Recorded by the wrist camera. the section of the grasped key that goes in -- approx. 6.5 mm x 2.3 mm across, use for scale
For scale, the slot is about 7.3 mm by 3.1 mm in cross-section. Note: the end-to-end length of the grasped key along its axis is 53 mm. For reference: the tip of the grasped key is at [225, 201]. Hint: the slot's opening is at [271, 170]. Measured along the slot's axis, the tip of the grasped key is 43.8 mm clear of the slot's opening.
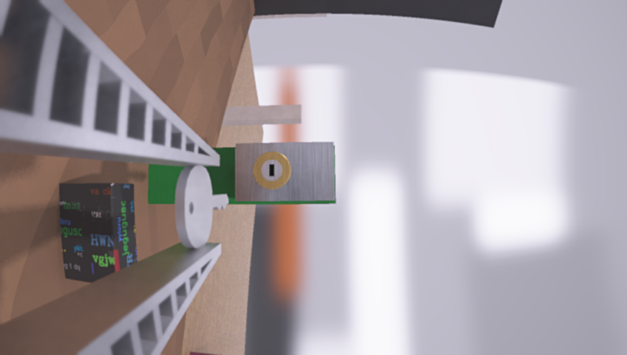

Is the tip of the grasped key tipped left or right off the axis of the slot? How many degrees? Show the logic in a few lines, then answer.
Tip at [225, 201]
50 mm back along its center line: [183, 208]
If it were straight, that would be at [184, 202]
The difference has a component of 0.7 px left
At about 2.9 px/mm, that's 0.7 / 2.9 = 0.2 mm
Its back end leans asin(0.2 / 50) = 0° that way
Answer: 0°

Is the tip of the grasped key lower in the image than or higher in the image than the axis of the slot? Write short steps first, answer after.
Tip at [225, 201], slot at [271, 170]
Gap along the axis ≈ 43.8 mm
Pushed straight in, it lands at [245, 200]
Its miss has a component of 30.3 px toward the bottom of the picture
Scale that way ≈ 1.71 px/mm
Offset = 30.3 / 1.71 = 17.7 mm
Answer: Lower

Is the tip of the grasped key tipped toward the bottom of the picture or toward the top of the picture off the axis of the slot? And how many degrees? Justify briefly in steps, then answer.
Tip at [225, 201]
50 mm back along its center line: [183, 208]
If it were straight, that would be at [184, 202]
The difference has a component of 6.1 px toward the bottom of the picture
At about 3.22 px/mm, that's 6.1 / 3.22 = 1.9 mm
Its back end leans asin(1.9 / 50) = 2° that way, so its tip points toward the top of the picture
Answer: Up, 2°

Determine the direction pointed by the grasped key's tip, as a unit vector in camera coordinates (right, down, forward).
[0.00, 0.02, 1.00]

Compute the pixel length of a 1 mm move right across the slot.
1.7

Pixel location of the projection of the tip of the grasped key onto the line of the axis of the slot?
[259, 162]

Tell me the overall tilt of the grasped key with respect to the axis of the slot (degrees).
2°
